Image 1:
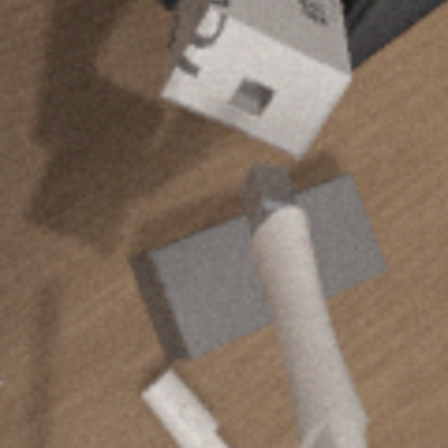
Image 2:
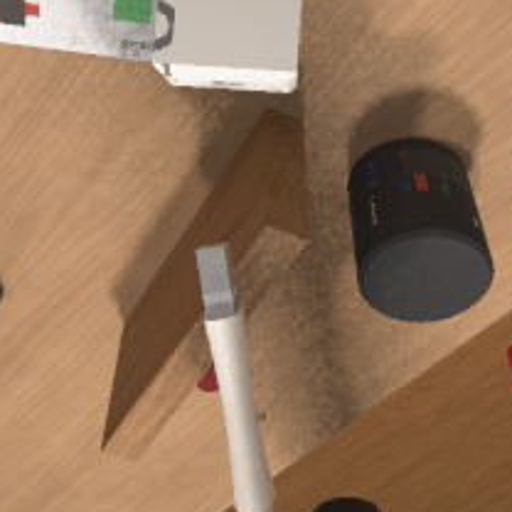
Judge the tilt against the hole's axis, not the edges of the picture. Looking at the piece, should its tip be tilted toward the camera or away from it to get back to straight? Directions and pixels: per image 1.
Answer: away
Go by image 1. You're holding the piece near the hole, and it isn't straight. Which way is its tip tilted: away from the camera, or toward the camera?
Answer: toward
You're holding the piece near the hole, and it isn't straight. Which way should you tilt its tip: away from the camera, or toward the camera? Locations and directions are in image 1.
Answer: away
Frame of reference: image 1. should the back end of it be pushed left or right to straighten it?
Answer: left
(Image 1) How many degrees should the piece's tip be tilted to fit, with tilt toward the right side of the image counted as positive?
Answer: 10.2°
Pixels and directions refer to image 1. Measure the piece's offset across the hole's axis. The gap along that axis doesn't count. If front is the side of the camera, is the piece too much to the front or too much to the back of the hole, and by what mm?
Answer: Too much to the front, 2.9 mm.
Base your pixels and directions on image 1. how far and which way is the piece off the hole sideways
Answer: 1.5 mm right
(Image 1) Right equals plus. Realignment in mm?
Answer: -1.5 mm
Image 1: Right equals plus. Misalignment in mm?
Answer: 1.5 mm
